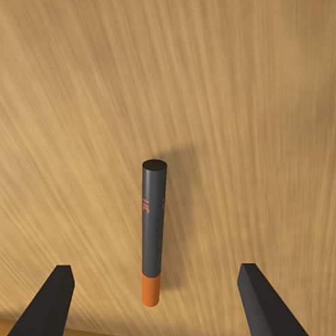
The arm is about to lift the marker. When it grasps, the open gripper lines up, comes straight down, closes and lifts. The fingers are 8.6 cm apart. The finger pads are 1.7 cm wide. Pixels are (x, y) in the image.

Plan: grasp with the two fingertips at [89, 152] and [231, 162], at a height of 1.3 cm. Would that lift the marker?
No
